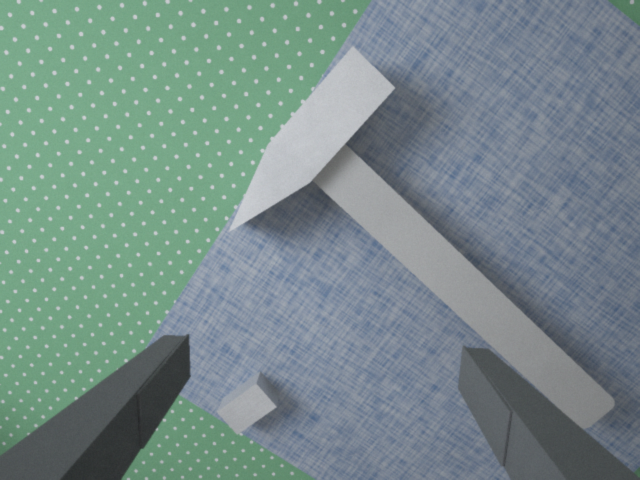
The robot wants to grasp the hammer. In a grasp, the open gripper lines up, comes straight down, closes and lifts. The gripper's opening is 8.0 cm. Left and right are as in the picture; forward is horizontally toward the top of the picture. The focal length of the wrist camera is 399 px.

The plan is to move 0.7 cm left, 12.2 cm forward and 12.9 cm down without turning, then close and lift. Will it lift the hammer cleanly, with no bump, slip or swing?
No.
